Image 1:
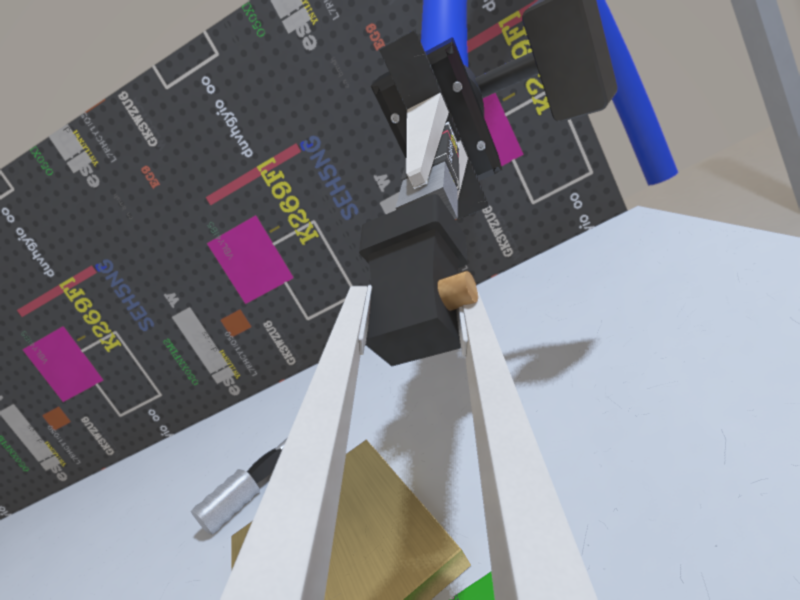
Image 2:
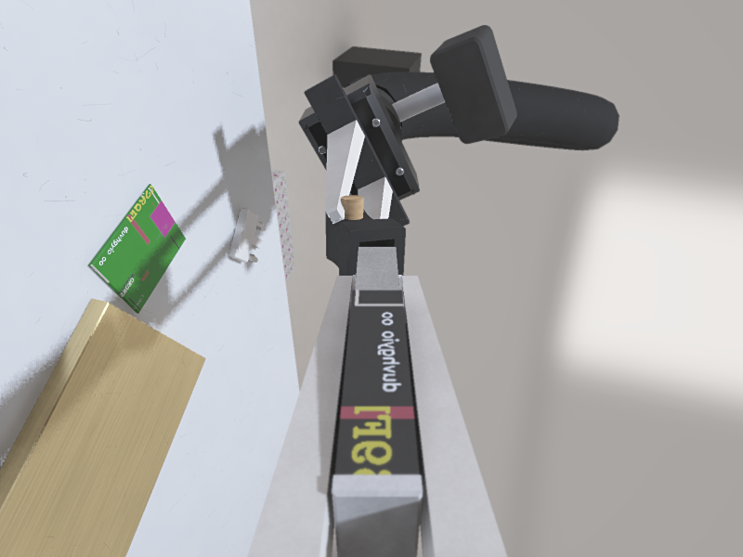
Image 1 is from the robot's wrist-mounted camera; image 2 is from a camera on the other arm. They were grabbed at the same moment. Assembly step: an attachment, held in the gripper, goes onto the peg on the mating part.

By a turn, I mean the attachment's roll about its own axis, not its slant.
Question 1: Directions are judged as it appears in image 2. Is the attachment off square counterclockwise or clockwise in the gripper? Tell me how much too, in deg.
clockwise, 30°
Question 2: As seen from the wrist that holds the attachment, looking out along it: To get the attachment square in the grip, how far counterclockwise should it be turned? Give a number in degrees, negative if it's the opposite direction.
-30
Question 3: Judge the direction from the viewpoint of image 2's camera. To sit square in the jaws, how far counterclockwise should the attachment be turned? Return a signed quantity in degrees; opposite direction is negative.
30
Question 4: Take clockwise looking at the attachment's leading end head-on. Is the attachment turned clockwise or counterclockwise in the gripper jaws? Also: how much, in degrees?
clockwise, 30°
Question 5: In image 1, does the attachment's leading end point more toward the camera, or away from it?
away
